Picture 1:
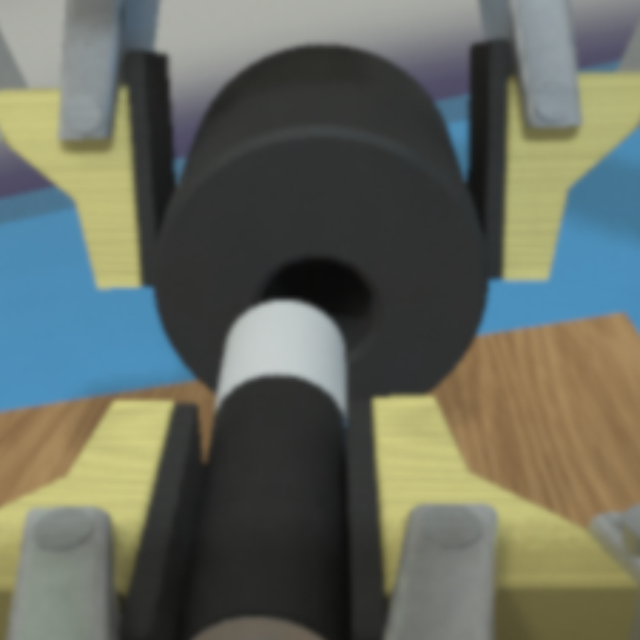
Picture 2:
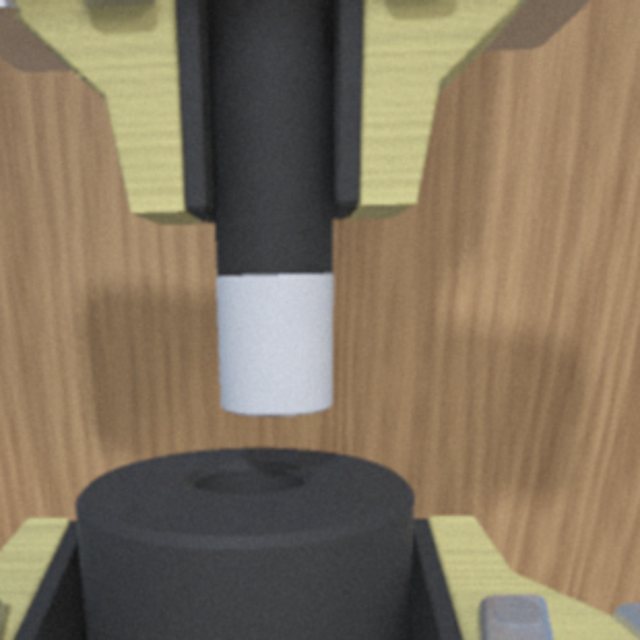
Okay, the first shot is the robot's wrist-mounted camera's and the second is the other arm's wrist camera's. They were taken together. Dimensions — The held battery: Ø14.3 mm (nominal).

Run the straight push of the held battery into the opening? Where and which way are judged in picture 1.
No. Shift the held battery 3.7 mm right and 0.5 mm towards the camera. Then slide it straight in.
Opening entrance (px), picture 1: (317, 314)
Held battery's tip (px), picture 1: (285, 352)
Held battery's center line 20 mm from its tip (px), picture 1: (277, 450)
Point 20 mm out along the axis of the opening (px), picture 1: (315, 399)
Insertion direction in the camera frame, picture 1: [0.03, -0.51, 0.86]
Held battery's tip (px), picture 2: (276, 407)
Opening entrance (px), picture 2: (249, 476)
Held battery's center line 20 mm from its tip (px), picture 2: (274, 243)
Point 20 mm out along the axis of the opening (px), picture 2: (245, 321)
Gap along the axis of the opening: 9.1 mm
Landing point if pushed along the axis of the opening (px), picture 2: (277, 475)
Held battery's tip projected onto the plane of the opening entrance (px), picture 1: (288, 316)
